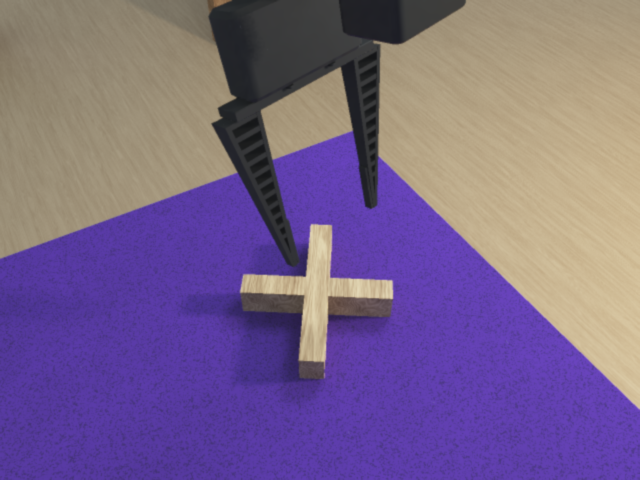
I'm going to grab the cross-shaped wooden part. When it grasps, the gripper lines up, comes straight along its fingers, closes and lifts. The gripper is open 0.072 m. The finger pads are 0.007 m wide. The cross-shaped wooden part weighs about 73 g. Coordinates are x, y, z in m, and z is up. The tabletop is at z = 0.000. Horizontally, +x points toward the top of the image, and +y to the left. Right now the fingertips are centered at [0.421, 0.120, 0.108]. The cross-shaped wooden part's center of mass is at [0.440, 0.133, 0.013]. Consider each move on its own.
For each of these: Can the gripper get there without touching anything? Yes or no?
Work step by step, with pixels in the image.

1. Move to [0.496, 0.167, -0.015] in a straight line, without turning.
Path of the gripper's tip: [334, 233] to [280, 266]
Height above the table: 0.108 m to -0.015 m
After 0.101 m, a finger hits the cross-shaped wooden part at [324, 233].
Answer: No

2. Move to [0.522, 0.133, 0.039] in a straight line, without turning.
Path of the gripper's tip: [334, 233] to [317, 205]
Height above the table: 0.108 m to 0.039 m
Nothing is in the way.
Answer: Yes
